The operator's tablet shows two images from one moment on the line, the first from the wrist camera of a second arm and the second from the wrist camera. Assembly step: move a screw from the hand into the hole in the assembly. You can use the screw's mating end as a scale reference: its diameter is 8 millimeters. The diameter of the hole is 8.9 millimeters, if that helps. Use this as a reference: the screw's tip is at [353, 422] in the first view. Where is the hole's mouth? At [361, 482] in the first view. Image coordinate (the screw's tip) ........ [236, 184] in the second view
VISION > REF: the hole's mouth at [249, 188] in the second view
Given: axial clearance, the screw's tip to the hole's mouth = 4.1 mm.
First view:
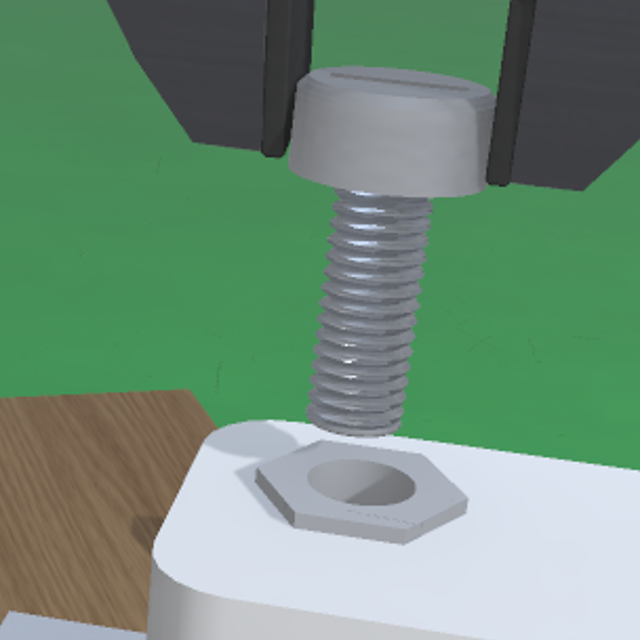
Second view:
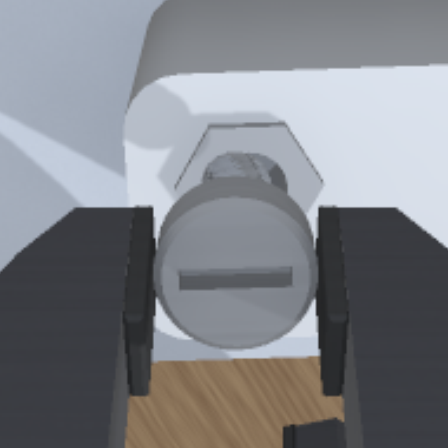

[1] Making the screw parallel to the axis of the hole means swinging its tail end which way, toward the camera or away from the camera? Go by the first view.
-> Toward

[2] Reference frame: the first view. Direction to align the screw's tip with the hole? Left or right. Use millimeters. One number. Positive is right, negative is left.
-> 1.3

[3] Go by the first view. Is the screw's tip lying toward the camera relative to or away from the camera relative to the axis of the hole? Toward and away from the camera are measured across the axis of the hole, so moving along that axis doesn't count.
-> Away

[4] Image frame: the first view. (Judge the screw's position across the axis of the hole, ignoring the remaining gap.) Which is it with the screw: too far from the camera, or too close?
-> Too far from the camera, 2.4 mm.

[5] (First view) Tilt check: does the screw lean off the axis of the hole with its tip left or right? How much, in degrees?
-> 0°

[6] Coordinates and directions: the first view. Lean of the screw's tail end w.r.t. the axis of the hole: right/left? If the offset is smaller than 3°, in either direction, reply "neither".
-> neither
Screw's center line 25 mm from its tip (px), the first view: [395, 109]
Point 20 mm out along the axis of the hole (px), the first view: [393, 244]
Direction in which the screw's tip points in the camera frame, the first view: [-0.07, 0.90, 0.43]
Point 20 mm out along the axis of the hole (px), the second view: [251, 265]
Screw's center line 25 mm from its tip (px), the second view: [235, 270]
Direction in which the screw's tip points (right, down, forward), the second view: [0.00, -0.31, 0.95]
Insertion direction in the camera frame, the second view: [0.00, -0.37, 0.93]
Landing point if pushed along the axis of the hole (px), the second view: [236, 170]
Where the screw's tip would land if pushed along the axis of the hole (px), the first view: [347, 468]
